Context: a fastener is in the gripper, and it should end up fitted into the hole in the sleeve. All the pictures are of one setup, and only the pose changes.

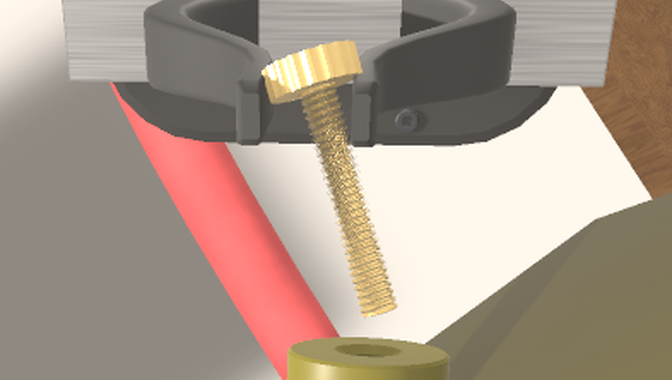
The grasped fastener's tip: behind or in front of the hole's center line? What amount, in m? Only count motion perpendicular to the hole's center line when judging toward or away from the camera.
0.0021 m behind

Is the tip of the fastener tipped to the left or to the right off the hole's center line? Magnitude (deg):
18° right

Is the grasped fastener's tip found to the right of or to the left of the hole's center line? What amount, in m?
0.0013 m right

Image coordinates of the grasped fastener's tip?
(379, 311)

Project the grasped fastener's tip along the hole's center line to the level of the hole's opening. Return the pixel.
(378, 347)

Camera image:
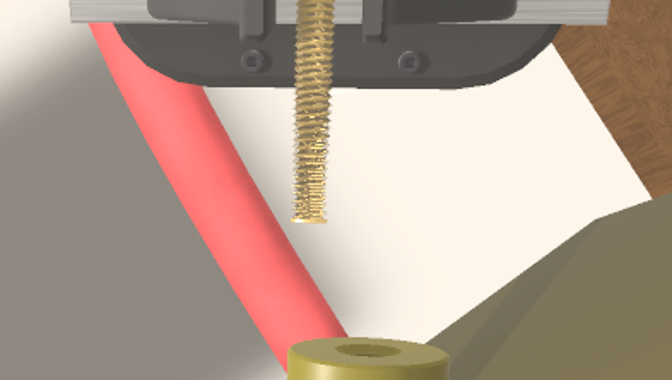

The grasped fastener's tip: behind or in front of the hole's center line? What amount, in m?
0.0033 m behind

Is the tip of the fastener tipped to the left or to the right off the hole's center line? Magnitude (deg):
0°

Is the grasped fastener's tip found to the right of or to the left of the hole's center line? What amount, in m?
0.0081 m left

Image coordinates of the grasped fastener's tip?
(308, 222)

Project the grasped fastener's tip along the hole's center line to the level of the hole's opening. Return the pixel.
(305, 343)

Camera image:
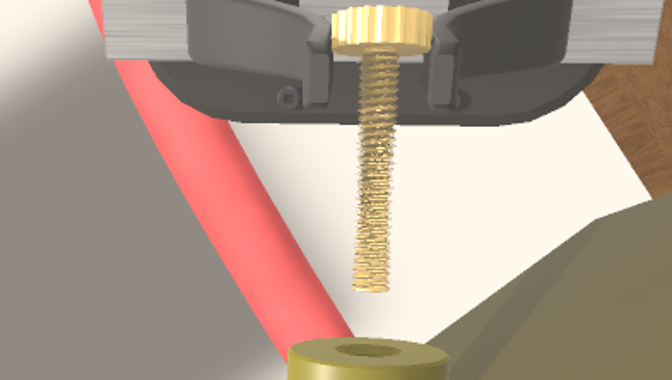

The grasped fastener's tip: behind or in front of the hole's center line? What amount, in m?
0.0000 m

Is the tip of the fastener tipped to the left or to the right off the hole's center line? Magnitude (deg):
0°

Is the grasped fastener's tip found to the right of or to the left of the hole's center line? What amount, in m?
0.0000 m

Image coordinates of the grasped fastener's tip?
(370, 290)

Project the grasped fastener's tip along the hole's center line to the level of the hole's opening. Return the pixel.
(368, 350)

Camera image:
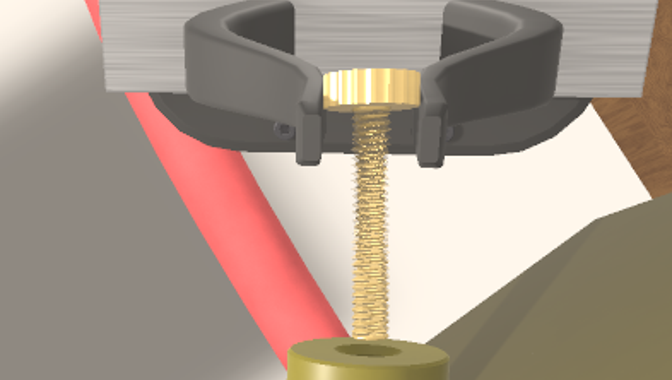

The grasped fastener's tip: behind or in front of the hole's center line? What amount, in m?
0.0028 m behind

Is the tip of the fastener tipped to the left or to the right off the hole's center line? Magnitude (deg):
2° right

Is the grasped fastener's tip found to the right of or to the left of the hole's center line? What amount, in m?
0.0002 m right

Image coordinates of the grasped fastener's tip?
(370, 337)

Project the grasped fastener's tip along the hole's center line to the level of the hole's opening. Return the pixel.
(369, 346)

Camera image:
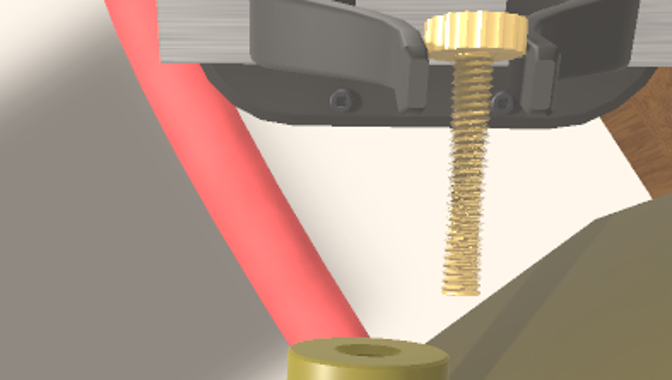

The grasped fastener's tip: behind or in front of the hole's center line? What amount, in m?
0.0023 m behind

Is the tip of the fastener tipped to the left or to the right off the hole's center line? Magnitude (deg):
0°

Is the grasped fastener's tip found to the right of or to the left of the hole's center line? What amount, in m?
0.0111 m right

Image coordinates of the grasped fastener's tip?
(460, 294)

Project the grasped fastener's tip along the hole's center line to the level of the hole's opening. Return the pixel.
(457, 351)

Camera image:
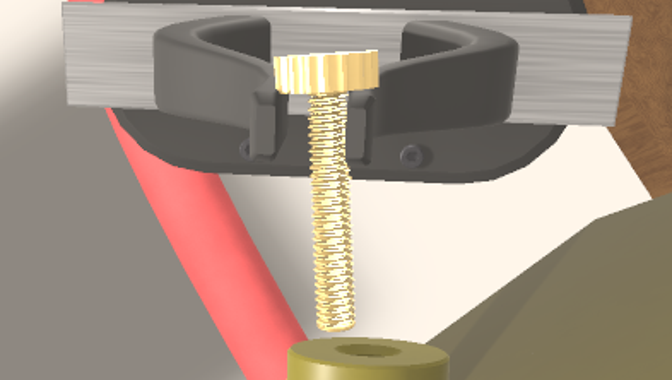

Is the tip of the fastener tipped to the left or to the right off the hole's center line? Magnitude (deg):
4° right

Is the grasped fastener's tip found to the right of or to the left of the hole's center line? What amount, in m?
0.0041 m left

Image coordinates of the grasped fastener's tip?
(336, 326)

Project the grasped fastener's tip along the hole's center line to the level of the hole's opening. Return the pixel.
(335, 348)
